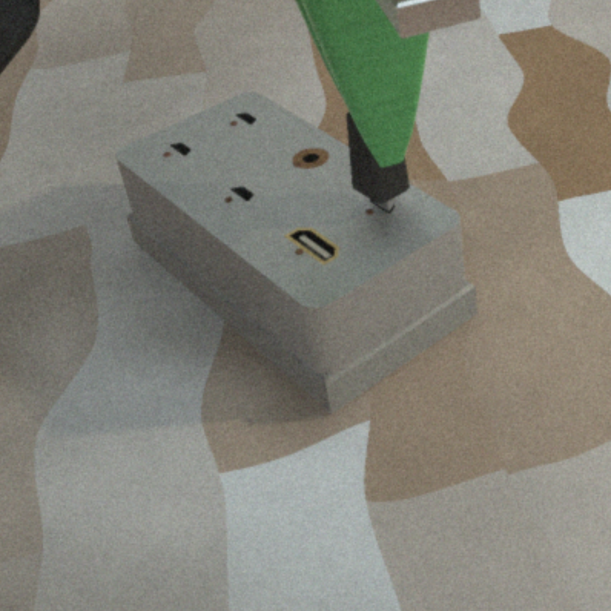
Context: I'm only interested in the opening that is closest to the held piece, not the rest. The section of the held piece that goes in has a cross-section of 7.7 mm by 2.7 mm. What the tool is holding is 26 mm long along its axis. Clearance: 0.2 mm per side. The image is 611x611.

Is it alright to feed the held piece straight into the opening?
Yes. It's lined up and straight, so slide it straight in.
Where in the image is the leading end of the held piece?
(383, 203)
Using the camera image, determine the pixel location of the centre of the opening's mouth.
(383, 204)
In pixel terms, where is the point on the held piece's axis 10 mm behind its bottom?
(378, 170)
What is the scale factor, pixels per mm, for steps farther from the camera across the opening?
2.4
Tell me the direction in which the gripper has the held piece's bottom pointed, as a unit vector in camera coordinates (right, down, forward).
[0.05, 0.82, 0.56]
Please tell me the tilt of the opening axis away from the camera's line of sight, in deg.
54
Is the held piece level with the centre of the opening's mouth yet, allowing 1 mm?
yes
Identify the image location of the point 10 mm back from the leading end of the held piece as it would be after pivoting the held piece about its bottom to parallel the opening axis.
(378, 170)
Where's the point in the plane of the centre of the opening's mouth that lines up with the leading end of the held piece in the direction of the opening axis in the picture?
(383, 204)
